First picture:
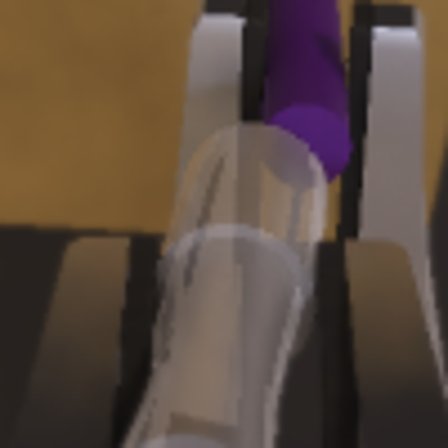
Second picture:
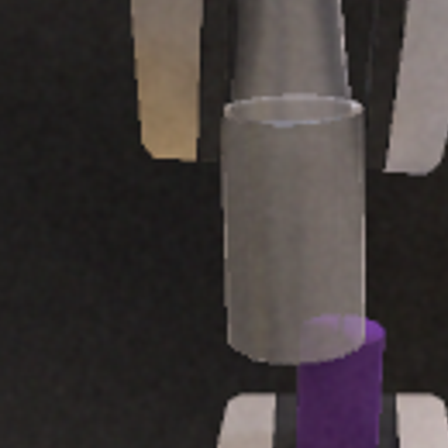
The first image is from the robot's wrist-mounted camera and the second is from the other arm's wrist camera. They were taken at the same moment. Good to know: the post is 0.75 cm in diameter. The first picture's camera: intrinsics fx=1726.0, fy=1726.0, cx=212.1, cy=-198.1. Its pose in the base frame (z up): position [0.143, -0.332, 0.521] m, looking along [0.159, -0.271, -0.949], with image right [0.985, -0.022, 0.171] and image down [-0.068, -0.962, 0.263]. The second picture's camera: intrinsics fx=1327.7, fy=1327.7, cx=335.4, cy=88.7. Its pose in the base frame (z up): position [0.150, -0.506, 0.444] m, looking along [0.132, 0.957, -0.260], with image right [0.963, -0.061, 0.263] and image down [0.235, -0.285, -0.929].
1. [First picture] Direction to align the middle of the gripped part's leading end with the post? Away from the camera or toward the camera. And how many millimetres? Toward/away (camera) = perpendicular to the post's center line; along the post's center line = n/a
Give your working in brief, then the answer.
The first picture: leading end at [255, 189], post at [305, 147]
The second picture: leading end at [297, 338], post at [342, 329]
Let g be the gap along the axis, d the offset away from the first picture's camera, and s the offset to the right in the first picture
s ≈ -4.1 mm
In the first picture it looks 3.5 mm out along the axis: 0.37 g + 0.93 d + 0.04 s = 3.5
In the second picture it looks -1.0 mm out along the axis: 0.93 g - 0.36 d + 0.02 s = -1.0
Solving: g = 0.5 mm, d = 3.8 mm
Final answer: Toward, 3.8 mm

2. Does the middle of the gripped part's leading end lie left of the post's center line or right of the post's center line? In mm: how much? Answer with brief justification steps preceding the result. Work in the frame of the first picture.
Leading end at [255, 189], post at [305, 147]
Gap along the axis ≈ 0.5 mm
Pushed straight on, it lands at [256, 187]
Its miss has a component of 49.1 px left
Scale that way ≈ 11.99 px/mm
Offset = 49.1 / 11.99 = 4.1 mm
Final answer: Left, 4.1 mm
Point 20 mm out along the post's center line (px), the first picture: [307, 251]
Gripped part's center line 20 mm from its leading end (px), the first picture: [232, 300]
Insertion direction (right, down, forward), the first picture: [0.05, -0.18, 0.98]
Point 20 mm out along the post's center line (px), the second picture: [352, 110]
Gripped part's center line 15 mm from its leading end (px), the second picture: [292, 170]
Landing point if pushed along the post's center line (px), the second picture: [296, 344]
